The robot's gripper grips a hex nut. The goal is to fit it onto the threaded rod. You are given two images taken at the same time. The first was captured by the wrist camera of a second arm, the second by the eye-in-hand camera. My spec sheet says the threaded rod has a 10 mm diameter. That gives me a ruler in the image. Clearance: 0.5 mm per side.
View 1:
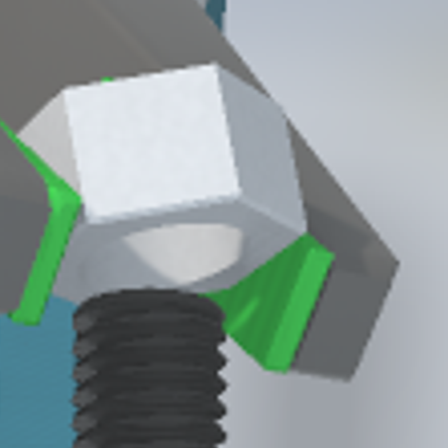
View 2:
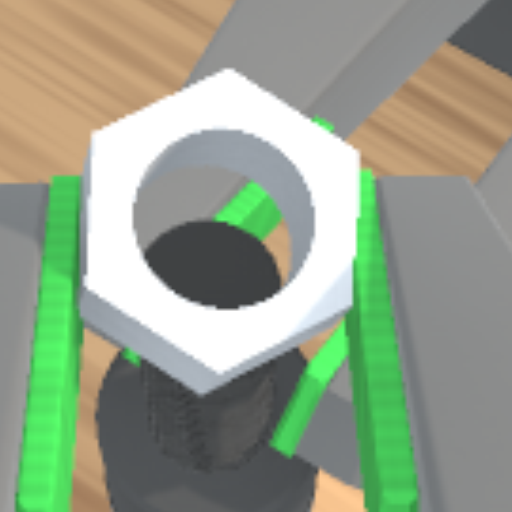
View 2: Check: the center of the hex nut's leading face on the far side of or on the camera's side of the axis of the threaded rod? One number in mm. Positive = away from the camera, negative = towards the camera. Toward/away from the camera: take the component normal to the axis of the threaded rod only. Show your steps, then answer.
View 2: leading end at (205, 249), threaded rod at (206, 289)
View 1: leading end at (163, 258), threaded rod at (149, 311)
Let g be the gap along the axis, d the offset away from view 2's camera, and s the offset to the right in view 2
s ≈ 0.0 mm
In view 2 it looks 2.5 mm out along the axis: 0.31 g + 0.95 d = 2.5
In view 1 it looks 3.2 mm out along the axis: 0.95 g + 0.26 d + 0.17 s = 3.2
Solving: g = 2.9 mm, d = 1.7 mm
Answer: +1.7
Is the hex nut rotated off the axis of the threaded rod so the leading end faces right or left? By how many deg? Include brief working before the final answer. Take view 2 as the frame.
Leading end at (205, 249)
10 mm back along its center line: (227, 212)
If it were straight, that would be at (204, 193)
The difference has a component of 23.3 px right
At about 17.07 px/mm, that's 23.3 / 17.07 = 1.4 mm
Its tail end leans asin(1.4 / 10) = 8° that way, so its leading end points left
Answer: 8° left
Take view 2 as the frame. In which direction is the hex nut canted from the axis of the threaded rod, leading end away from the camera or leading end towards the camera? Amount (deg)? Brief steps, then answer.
Leading end at (205, 249)
10 mm back along its center line: (227, 212)
If it were straight, that would be at (204, 193)
The difference has a component of 17.8 px towards the camera
At about 16.15 px/mm, that's 17.8 / 16.15 = 1.1 mm
Its tail end leans asin(1.1 / 10) = 6° that way, so its leading end points away from the camera
Answer: 6° away
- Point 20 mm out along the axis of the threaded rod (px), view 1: (149, 9)
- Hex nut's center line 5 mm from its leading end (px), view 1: (149, 183)
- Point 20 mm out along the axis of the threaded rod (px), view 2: (203, 177)
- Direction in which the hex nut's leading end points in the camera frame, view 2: [-0.13, 0.24, 0.96]
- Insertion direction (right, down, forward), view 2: [0.01, 0.34, 0.94]
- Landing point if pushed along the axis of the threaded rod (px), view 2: (205, 264)
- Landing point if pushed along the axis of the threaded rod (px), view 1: (163, 304)
